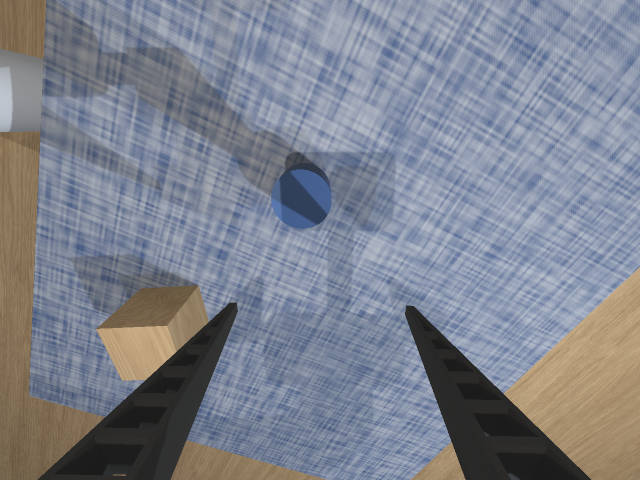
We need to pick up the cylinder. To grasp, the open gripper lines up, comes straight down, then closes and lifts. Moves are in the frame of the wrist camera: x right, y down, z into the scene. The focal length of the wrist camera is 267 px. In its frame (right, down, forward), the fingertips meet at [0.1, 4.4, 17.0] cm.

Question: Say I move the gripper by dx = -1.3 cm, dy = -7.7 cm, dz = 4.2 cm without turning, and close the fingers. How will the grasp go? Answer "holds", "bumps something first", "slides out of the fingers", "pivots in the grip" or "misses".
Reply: holds

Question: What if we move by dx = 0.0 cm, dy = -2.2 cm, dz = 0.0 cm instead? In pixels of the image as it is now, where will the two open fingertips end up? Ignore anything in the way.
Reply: [237, 273] and [405, 276]

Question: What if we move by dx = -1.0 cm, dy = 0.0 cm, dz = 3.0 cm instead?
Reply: [236, 296] and [379, 299]

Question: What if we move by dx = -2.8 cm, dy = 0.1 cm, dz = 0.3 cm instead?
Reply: [195, 308] and [360, 311]

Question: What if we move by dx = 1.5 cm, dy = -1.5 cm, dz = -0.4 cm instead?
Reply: [259, 284] and [431, 287]

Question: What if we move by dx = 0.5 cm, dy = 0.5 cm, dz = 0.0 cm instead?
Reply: [244, 315] and [412, 318]

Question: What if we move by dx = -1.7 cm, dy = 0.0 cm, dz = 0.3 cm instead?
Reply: [212, 306] and [378, 308]

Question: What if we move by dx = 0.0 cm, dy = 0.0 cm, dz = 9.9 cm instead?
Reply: [267, 282] and [373, 284]
